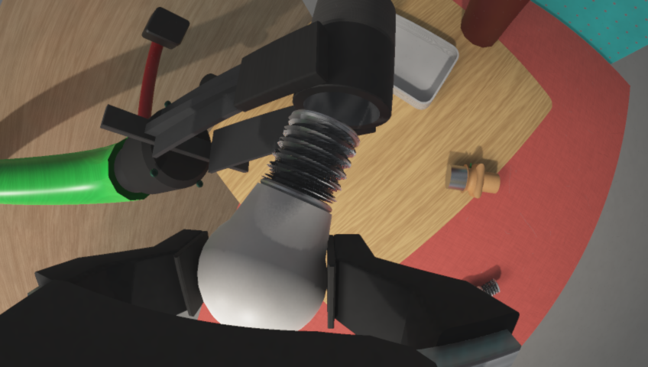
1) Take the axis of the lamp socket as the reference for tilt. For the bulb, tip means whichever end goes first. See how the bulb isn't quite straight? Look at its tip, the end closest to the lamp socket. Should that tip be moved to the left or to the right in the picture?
Left
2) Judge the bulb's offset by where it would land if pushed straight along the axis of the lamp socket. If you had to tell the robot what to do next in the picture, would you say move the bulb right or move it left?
I'd say move it right.
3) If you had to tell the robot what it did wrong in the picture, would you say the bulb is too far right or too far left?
I'd say it's too far left.
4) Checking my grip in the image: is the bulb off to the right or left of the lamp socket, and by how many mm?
Left, 4.4 mm
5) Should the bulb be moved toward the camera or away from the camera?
away from the camera
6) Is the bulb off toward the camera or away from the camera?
toward the camera
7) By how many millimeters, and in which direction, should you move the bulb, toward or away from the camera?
2.6 mm away from the camera
